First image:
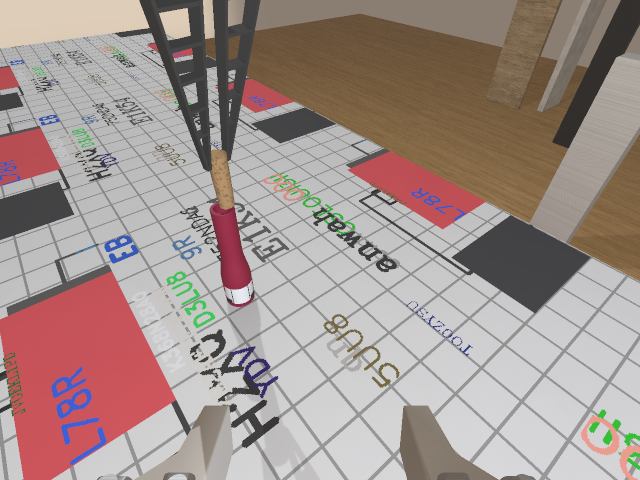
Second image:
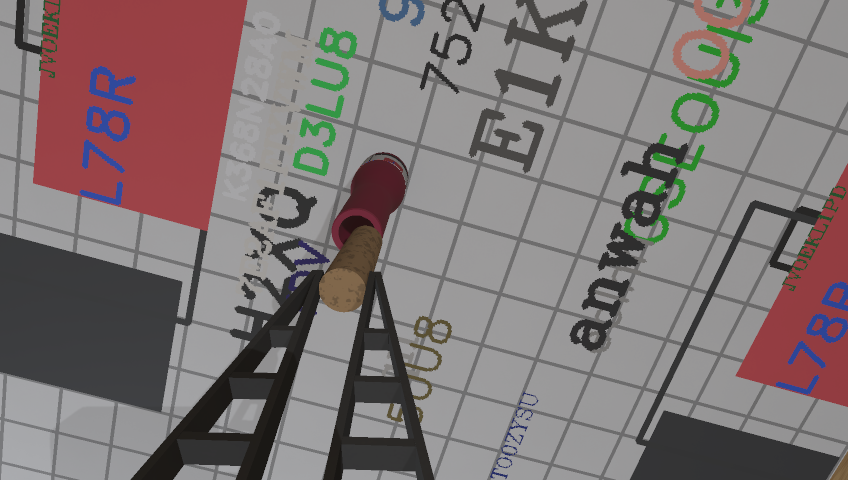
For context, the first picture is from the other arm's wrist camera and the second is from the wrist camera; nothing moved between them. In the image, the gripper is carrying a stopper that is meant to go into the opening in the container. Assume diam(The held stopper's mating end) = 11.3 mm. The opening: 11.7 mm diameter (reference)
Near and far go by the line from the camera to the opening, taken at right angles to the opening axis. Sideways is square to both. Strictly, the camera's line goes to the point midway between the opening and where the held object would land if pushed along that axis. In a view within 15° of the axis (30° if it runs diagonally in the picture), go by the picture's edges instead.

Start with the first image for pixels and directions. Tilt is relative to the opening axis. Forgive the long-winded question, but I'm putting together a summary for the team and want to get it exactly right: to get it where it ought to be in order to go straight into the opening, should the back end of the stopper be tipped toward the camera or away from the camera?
Away
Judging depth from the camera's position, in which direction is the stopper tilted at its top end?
Toward the camera's position
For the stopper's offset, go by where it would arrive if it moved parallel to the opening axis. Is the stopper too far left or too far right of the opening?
right
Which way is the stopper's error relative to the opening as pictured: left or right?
Right
